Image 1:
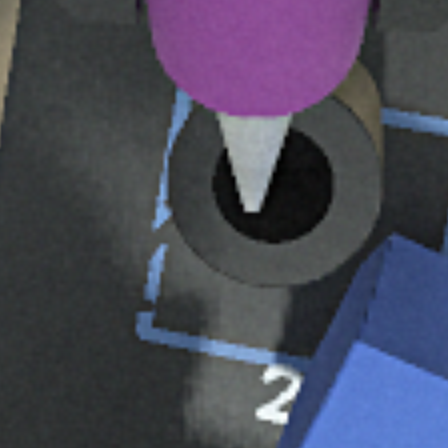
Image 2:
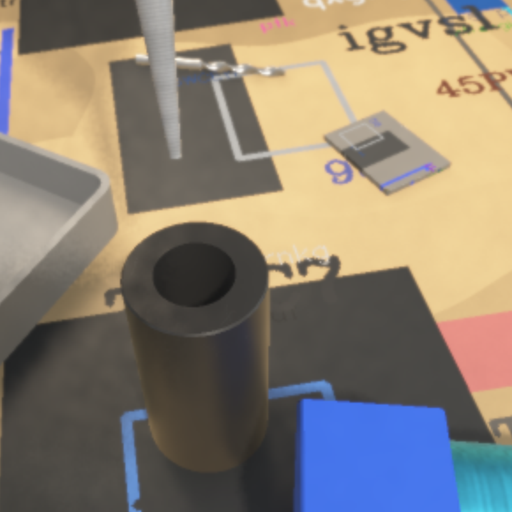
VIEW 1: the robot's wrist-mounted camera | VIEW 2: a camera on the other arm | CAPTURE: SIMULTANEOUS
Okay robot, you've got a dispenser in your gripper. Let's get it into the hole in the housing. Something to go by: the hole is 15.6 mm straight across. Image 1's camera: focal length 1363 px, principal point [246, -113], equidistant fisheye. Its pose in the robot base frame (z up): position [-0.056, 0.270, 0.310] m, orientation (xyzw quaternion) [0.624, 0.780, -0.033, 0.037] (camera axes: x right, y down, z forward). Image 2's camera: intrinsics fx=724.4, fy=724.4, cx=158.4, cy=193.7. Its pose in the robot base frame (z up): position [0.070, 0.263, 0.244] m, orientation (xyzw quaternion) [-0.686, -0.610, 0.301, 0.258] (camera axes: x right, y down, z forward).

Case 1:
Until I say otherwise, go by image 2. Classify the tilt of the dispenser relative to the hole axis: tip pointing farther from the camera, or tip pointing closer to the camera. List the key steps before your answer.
If it were straight, the dispenser would be seen about 49° from end-on
It's seen about 79° from end-on
Its tail end leans 79 - 49 = 30° farther from the camera, so its tip points closer to the camera
Answer: closer
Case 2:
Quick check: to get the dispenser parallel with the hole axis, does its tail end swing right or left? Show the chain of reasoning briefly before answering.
Tip at [175, 157]
20 mm back along its center line: [158, 34]
If it were straight, that would be at [164, 54]
The difference has a component of 4.2 px left
At about 6.58 px/mm, that's 4.2 / 6.58 = 0.6 mm
Its tail end leans asin(0.6 / 20) = 2° that way, so its tip points right
Answer: right
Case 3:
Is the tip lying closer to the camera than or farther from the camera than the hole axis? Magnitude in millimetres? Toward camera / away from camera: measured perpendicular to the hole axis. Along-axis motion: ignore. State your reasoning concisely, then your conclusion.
Image 2: tip at [175, 157], hole at [194, 273]
Image 1: tip at [251, 204], hole at [273, 184]
Let g be the gap along the axis, d the offset away from image 2's camera, and s the offset to the right in image 2
s ≈ -1.1 mm
In image 2 it looks 19.1 mm out along the axis: 0.65 g + 0.76 d = 19.1
In image 1 it looks 2.8 mm out along the axis: 0.22 g - 0.97 d - 0.1 s = 2.8
Solving: g = 25.8 mm, d = 3.1 mm
Answer: 3.1 mm farther
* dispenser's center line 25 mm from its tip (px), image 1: [254, 128]
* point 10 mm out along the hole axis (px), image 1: [266, 202]
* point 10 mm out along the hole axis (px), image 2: [190, 237]
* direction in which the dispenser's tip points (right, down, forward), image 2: [0.14, 0.96, 0.24]
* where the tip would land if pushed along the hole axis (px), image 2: [187, 261]
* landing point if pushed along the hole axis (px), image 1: [271, 159]
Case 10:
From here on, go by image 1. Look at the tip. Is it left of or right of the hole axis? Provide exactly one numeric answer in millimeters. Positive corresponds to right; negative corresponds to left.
-0.2
